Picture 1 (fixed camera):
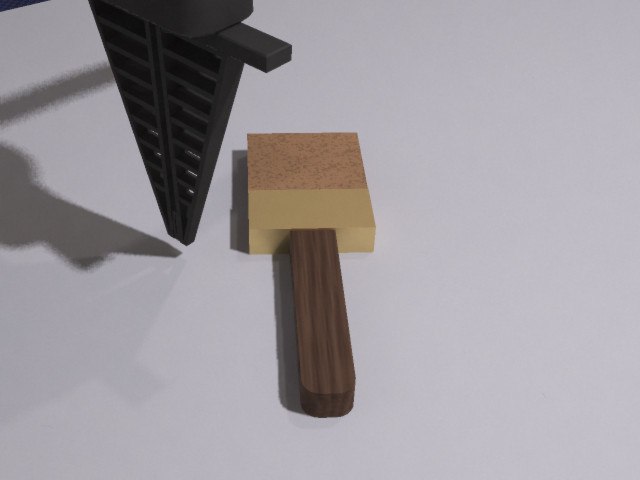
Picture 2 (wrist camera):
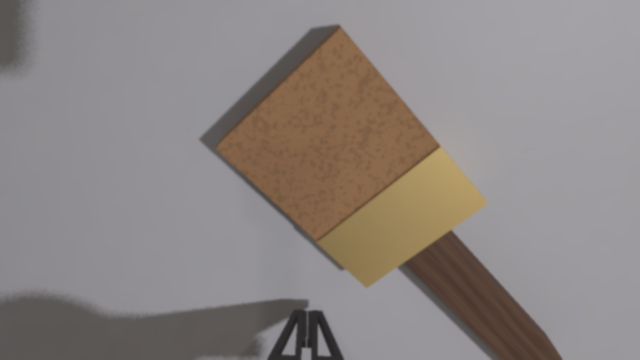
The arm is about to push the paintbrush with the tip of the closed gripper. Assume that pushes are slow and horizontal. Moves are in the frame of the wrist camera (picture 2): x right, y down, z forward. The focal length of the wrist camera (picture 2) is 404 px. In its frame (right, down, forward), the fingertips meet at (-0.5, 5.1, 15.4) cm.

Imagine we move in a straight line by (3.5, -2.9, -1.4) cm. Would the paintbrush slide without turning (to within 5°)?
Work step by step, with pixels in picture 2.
The push goes from (307, 314) to (408, 242).
In picture 2, it goes mostly right.
The center of mass is at (405, 222).
The push's line passes below the center of mass.
Pushing right, below the center of mass, turns it counterclockwise.
Answer: No
